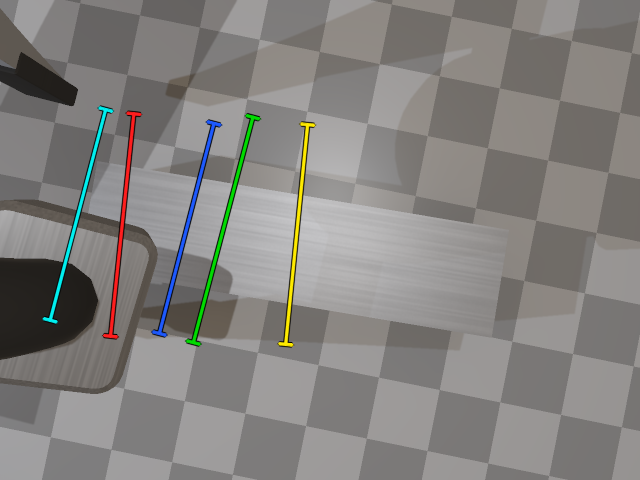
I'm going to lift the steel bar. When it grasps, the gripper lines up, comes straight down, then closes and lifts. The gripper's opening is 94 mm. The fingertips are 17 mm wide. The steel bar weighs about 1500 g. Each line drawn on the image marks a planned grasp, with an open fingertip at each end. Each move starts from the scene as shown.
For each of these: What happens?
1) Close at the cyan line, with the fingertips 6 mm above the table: The fingers miss it, and close on air.
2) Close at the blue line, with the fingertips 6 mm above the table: It swings in the fingers, since they grip too far from its center of mass.
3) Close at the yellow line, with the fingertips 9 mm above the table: It's held firmly, and lifts cleanly.
